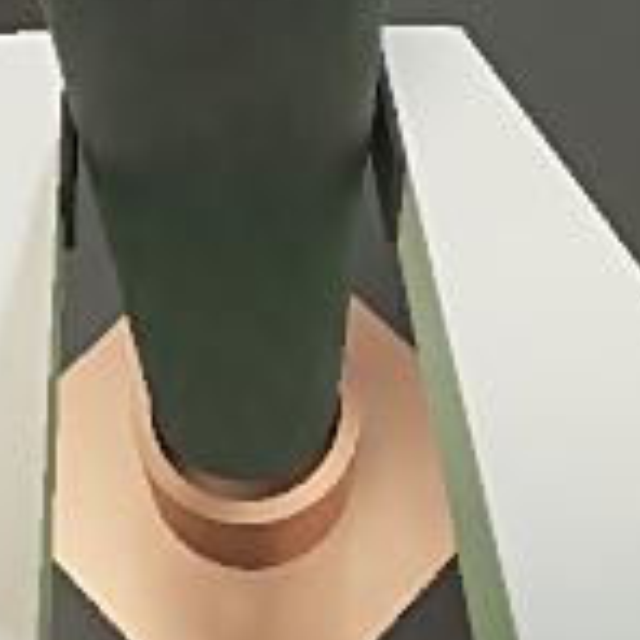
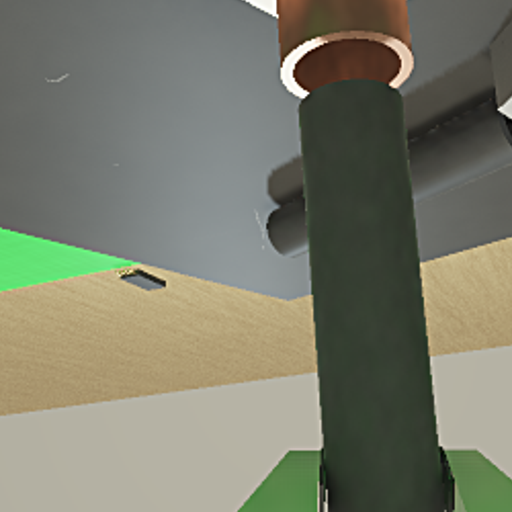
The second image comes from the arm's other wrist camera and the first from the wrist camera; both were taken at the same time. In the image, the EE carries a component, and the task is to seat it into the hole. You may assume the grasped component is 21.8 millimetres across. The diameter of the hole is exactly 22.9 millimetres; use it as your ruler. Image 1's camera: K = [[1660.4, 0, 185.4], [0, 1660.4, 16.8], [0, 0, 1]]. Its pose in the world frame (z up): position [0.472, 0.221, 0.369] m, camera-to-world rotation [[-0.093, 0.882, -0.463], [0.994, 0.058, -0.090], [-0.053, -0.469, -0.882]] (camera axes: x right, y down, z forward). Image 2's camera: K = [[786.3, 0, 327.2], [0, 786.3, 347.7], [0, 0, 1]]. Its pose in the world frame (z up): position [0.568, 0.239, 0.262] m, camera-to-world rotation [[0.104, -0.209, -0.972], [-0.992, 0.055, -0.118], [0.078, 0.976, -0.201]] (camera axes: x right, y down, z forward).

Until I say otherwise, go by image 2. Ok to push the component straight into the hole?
Yes. It's lined up and straight, so push it straight in.
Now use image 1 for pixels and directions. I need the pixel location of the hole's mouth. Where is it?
[245, 404]
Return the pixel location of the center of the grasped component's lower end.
[243, 385]
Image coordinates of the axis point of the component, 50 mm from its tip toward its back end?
[233, 234]
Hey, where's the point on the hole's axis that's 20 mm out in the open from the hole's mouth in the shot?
[241, 356]
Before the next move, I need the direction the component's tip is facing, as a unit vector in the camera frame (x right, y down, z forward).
[0.05, 0.46, 0.89]
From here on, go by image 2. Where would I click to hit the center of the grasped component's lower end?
[350, 107]
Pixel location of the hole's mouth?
[347, 70]
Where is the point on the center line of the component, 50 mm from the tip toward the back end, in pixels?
[371, 341]
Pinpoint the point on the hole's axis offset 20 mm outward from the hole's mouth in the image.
[355, 159]
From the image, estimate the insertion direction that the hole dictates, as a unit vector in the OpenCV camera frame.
[-0.08, -0.98, 0.20]
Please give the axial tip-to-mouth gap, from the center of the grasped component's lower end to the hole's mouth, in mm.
8.5 mm
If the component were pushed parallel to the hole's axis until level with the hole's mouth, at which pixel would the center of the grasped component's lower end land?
[347, 70]
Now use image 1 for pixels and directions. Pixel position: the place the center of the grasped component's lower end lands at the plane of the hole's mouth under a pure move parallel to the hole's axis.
[245, 404]
